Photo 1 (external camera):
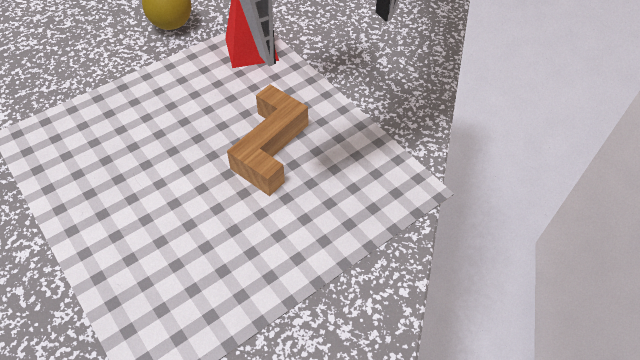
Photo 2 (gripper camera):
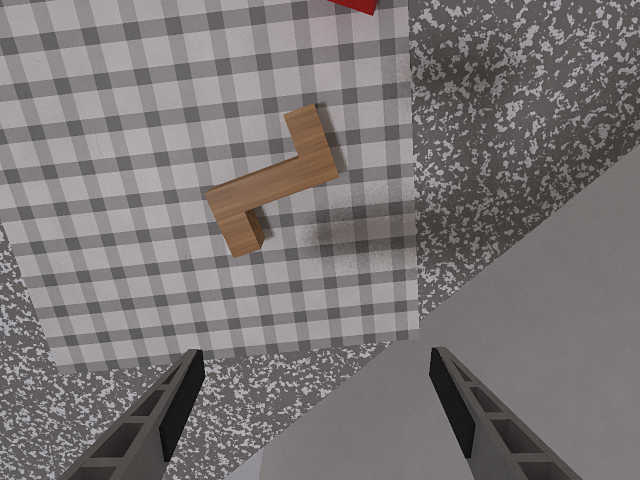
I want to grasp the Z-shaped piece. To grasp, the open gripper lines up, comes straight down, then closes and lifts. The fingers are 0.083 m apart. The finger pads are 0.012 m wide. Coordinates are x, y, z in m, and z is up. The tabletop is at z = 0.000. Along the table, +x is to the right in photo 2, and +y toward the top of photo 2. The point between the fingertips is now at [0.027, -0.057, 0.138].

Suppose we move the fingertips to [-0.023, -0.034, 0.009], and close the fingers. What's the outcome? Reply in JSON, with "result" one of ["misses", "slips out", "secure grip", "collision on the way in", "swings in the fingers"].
{"result": "secure grip"}

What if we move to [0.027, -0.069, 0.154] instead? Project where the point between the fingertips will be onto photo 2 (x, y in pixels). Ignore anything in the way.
[317, 420]

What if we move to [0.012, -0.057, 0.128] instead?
[279, 347]

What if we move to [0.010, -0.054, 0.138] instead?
[270, 354]

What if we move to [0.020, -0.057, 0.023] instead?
[305, 254]
